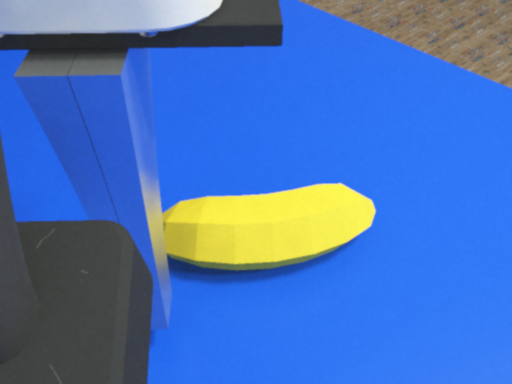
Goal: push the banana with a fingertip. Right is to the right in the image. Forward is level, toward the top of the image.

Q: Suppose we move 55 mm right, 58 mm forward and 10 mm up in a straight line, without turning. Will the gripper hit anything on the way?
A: Yes.
